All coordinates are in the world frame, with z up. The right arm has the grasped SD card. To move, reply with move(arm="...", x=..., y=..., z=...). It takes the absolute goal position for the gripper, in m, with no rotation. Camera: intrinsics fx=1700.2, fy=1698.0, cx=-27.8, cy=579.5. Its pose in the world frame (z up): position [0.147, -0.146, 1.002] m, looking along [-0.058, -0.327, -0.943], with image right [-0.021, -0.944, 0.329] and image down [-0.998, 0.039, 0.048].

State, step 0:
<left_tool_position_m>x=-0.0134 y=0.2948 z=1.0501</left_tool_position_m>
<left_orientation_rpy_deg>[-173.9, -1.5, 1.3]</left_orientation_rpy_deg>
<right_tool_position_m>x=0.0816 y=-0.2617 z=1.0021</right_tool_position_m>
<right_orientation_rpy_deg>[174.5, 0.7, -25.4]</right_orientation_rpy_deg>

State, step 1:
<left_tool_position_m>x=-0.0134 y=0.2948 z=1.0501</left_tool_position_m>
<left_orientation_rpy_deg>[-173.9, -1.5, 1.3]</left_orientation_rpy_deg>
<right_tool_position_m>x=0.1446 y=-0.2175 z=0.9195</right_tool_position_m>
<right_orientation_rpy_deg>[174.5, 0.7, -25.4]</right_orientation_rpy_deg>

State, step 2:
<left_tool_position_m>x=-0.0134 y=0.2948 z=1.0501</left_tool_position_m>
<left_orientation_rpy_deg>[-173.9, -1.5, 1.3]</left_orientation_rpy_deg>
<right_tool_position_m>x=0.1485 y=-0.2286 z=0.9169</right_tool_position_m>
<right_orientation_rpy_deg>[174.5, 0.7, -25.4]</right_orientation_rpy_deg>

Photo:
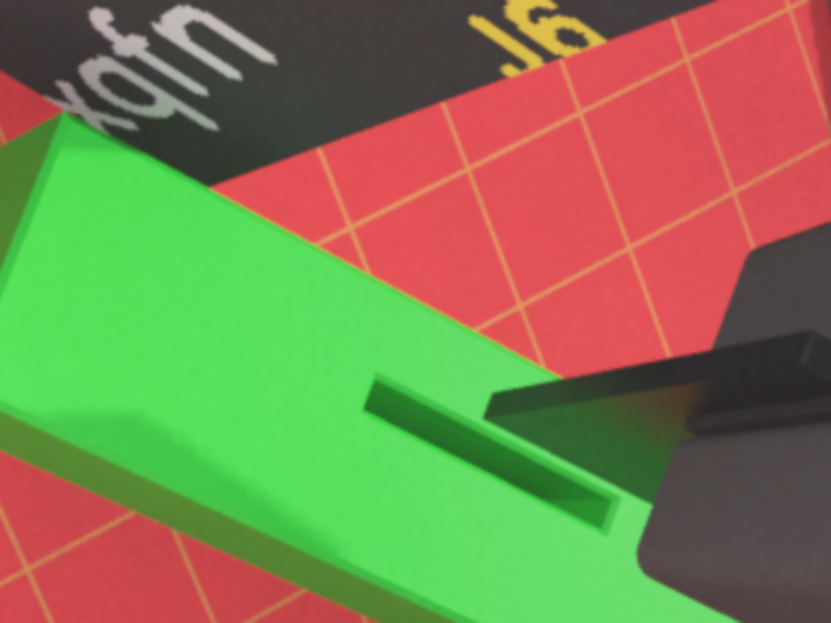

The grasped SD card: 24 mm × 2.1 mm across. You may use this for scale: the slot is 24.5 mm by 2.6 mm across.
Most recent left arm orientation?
[-173.9, -1.5, 1.3]
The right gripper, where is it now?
x=0.1485 y=-0.2286 z=0.9169
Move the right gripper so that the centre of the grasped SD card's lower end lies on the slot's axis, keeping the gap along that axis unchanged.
move(arm="right", x=0.1501, y=-0.2261, z=0.9169)
